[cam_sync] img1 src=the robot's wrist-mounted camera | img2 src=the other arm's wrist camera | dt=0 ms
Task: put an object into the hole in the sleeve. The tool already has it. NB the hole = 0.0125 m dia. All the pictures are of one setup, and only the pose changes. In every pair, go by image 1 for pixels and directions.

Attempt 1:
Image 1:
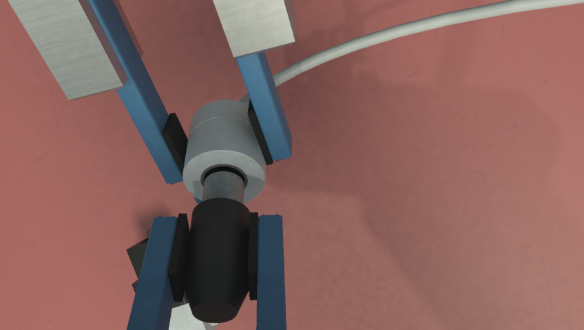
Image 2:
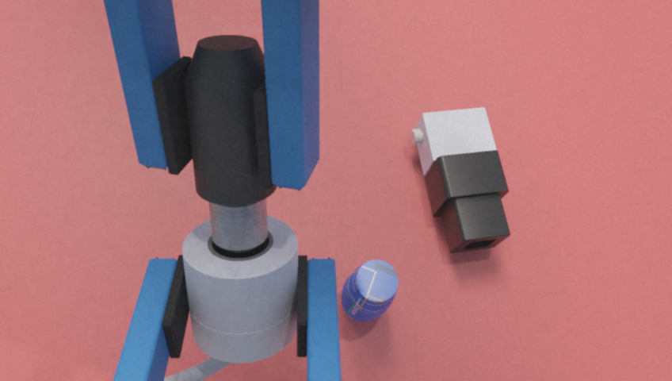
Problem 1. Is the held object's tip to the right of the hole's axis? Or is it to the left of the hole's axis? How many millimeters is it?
0 mm
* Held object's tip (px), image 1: (224, 180)
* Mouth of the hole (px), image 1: (224, 180)
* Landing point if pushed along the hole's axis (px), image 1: (224, 180)
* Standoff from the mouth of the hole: 0 mm

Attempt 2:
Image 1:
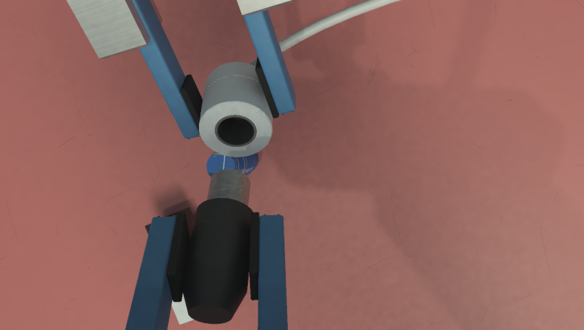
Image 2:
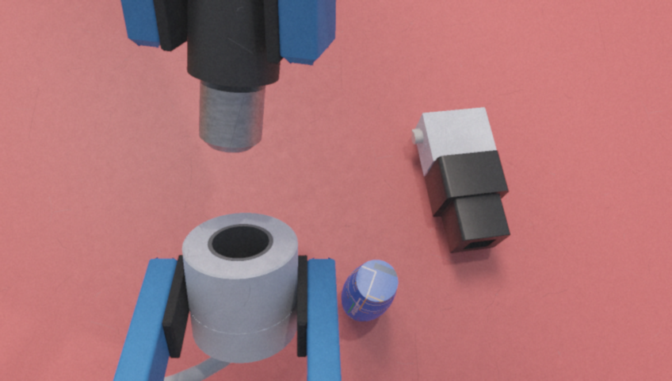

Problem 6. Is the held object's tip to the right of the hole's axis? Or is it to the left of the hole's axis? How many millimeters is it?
0 mm
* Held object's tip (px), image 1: (231, 177)
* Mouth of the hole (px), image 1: (235, 131)
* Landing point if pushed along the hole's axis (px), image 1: (234, 125)
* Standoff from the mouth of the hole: 24 mm

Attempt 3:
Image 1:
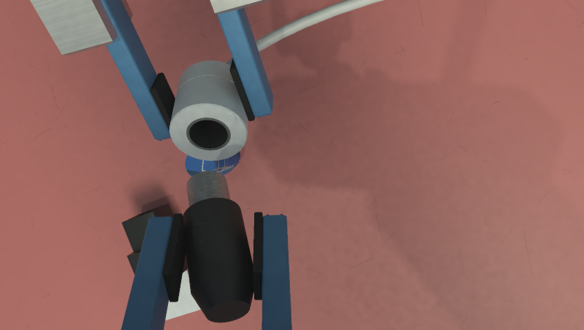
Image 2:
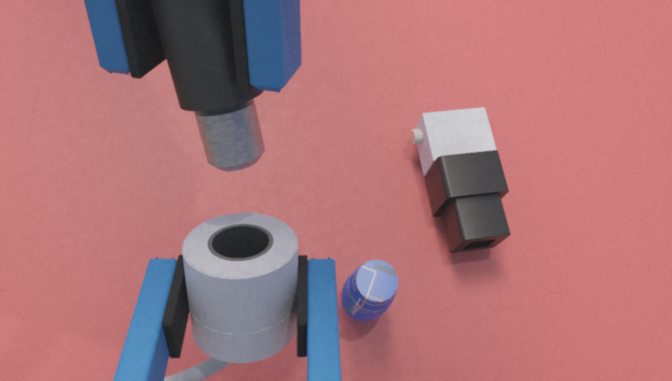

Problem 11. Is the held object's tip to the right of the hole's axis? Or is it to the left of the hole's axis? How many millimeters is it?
1 mm right
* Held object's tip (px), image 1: (206, 180)
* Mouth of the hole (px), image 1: (208, 134)
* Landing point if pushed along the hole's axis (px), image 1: (210, 139)
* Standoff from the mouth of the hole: 18 mm

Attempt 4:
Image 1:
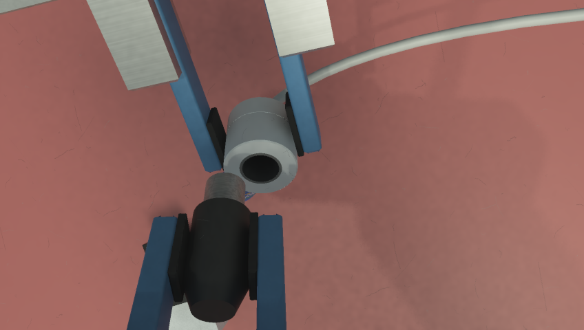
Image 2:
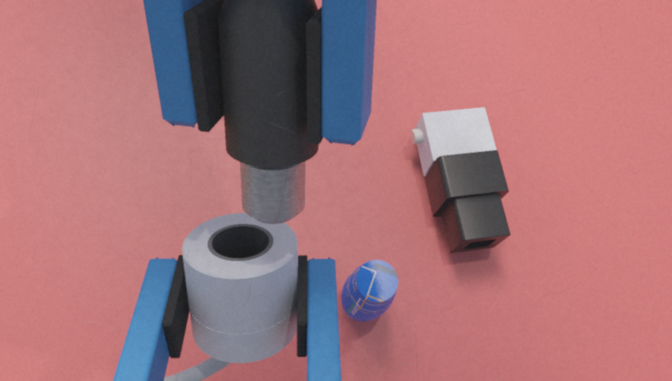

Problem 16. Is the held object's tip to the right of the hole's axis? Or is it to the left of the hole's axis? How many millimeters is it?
11 mm left
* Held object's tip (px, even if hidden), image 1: (226, 182)
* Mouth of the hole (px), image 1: (260, 168)
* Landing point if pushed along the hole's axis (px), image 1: (228, 152)
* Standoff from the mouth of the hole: 14 mm
